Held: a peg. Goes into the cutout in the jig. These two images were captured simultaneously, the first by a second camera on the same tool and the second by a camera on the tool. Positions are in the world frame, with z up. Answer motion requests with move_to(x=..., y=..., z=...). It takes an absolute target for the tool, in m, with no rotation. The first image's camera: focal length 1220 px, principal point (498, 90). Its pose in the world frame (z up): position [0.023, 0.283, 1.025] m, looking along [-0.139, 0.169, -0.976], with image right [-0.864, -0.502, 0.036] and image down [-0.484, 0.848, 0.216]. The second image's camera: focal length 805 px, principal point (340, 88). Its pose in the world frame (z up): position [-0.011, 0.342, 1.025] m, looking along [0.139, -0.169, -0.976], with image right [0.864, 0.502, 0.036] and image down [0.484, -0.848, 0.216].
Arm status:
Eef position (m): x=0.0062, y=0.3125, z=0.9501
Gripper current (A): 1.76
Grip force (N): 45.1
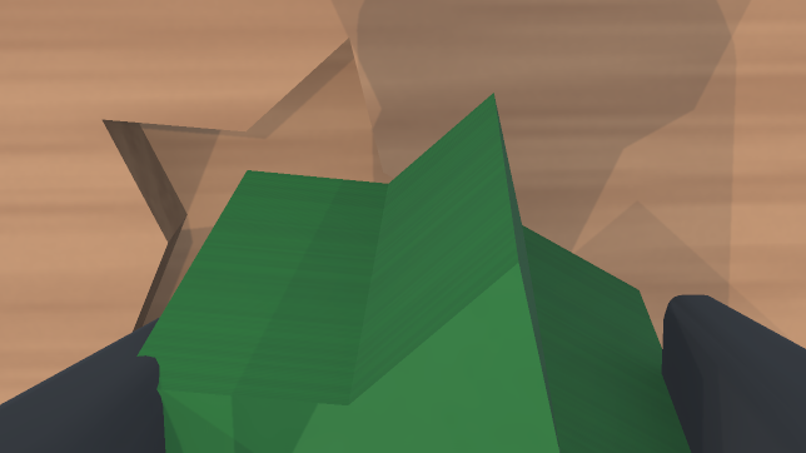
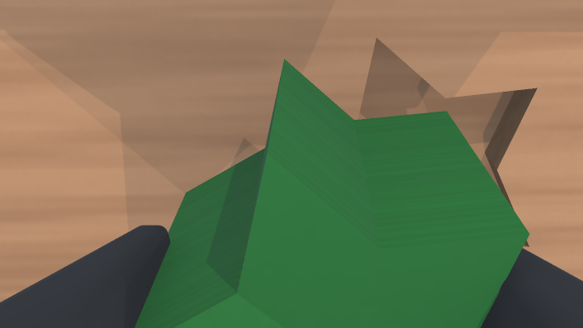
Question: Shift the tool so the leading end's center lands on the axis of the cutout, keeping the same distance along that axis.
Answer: move_to(x=0.0170, y=0.3179, z=0.9501)
